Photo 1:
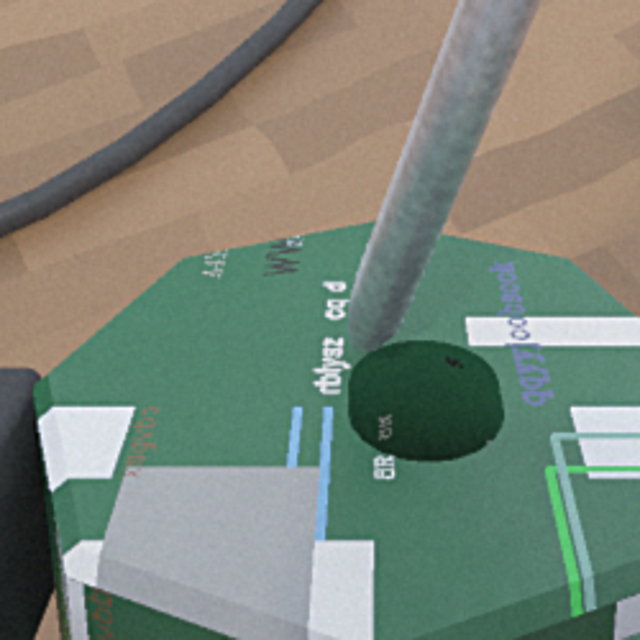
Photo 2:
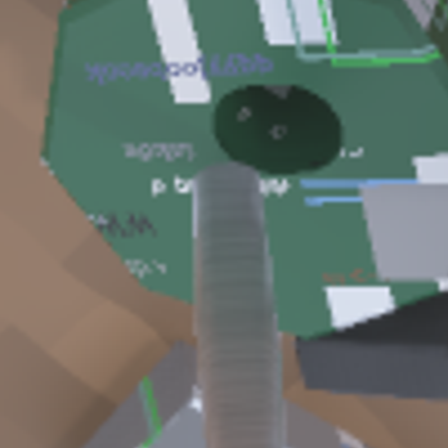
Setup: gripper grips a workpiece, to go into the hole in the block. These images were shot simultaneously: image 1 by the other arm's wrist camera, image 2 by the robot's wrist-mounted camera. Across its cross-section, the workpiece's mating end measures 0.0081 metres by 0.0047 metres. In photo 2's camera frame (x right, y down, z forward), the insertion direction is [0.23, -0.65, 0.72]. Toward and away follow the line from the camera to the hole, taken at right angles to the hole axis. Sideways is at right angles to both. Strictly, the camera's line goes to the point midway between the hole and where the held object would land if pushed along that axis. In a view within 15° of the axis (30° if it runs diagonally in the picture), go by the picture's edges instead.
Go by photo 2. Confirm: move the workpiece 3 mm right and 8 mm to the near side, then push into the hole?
Not yet. Tilt the workpiece's rear end 9 degrees left and 23 degrees to the far side, pivoting on its leading end. Roll it 7 degrees counterclockwise, as seen from its rear end. Then make that move, and slide it straight in.
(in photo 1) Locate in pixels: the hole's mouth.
(424,395)
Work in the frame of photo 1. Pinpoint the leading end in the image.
(366,328)
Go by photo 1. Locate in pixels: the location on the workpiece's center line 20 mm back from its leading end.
(430,170)
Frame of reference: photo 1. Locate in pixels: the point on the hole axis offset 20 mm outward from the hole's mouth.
(428,172)
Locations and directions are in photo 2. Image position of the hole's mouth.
(277,130)
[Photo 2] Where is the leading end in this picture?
(226,173)
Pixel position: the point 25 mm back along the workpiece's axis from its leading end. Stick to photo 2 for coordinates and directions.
(231,246)
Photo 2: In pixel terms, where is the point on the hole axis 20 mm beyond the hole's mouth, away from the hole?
(233,232)
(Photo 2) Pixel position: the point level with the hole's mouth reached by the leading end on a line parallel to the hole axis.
(230,165)
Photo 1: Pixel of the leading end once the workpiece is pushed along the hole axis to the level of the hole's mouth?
(366,346)
